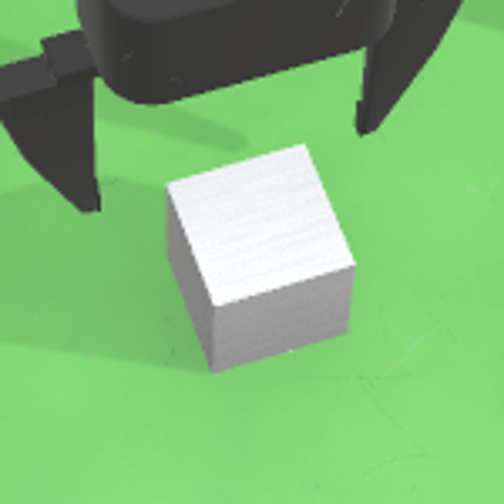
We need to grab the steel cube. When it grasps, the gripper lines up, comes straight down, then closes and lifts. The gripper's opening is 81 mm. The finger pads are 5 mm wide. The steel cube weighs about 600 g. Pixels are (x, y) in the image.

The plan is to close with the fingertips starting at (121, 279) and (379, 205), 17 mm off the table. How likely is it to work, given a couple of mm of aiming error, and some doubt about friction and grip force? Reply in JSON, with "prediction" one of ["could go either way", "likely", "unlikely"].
{"prediction": "likely"}
